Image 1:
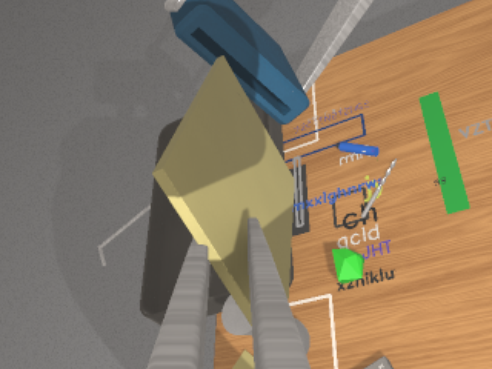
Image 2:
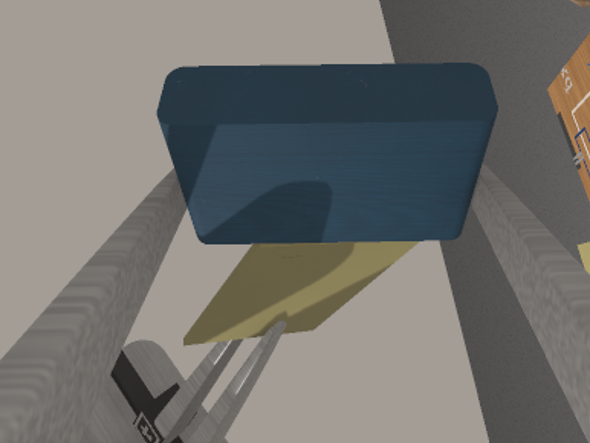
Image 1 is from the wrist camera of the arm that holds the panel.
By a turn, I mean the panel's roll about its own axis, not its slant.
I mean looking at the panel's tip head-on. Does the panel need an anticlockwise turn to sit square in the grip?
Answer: Yes
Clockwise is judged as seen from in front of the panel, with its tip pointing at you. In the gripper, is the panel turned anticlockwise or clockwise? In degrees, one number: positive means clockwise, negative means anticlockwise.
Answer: +30
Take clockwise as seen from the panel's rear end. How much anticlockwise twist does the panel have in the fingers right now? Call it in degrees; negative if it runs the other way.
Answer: +30
